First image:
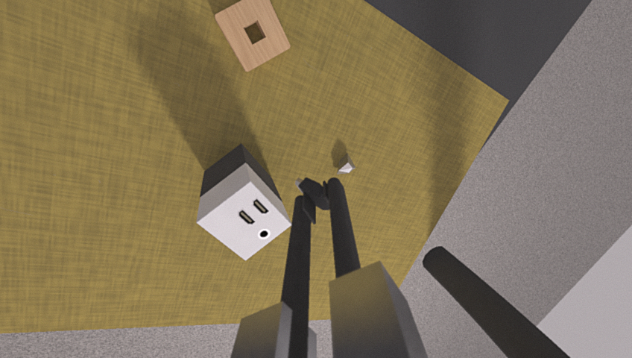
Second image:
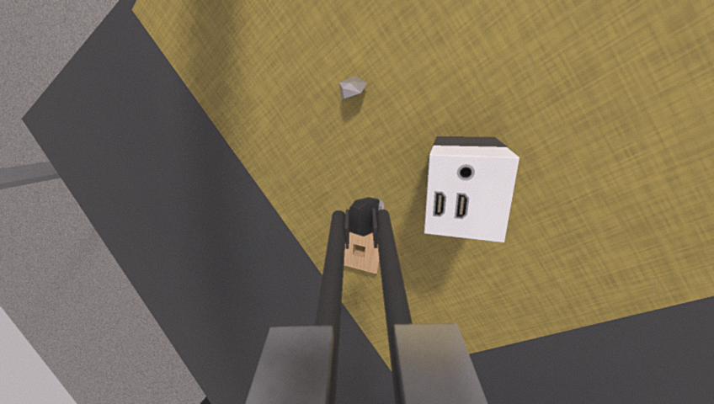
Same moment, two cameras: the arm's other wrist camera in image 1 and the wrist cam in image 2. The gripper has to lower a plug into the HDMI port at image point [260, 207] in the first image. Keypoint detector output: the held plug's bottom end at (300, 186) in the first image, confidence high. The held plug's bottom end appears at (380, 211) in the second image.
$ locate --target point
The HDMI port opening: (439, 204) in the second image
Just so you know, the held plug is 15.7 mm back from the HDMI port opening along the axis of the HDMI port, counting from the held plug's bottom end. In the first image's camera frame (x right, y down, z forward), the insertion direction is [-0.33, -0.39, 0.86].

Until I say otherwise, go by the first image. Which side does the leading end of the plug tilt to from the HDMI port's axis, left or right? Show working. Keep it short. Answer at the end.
Leading end at (300, 186)
20 mm back along its center line: (318, 195)
If it were straight, that would be at (309, 199)
The difference has a component of 10.5 px right
At about 1.59 px/mm, that's 10.5 / 1.59 = 6.6 mm
Its tail end leans asin(6.6 / 20) = 19° that way, so its leading end points left
=> Left

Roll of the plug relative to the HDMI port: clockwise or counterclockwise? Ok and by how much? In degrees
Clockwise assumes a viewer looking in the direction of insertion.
1° clockwise

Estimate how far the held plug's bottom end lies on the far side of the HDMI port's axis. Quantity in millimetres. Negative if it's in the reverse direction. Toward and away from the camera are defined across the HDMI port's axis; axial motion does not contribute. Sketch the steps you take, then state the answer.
The first image: leading end at (300, 186), HDMI port at (260, 207)
The second image: leading end at (380, 211), HDMI port at (439, 204)
Let g be the gap along the axis, d the offset away from the first image's camera, and s the offset to the right in the first image
s ≈ 32.1 mm
In the first image it looks -6.3 mm out along the axis: 0.51 g + 0.85 d - 0.14 s = -6.3
In the second image it looks 8.1 mm out along the axis: 0.33 g - 0.91 d - 0.24 s = 8.1
Solving: g = 15.8 mm, d = -11.6 mm
=> -11.6

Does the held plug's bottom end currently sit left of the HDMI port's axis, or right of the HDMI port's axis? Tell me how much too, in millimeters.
32.1 mm right

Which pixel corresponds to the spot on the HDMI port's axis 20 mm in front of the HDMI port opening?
(264, 221)

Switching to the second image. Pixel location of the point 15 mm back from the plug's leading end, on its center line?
(367, 215)

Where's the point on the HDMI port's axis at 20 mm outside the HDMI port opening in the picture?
(438, 216)

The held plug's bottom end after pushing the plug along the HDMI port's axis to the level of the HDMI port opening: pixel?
(386, 202)

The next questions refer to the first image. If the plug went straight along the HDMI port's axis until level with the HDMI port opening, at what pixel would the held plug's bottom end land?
(294, 177)

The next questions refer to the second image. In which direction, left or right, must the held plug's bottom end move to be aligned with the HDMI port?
Right
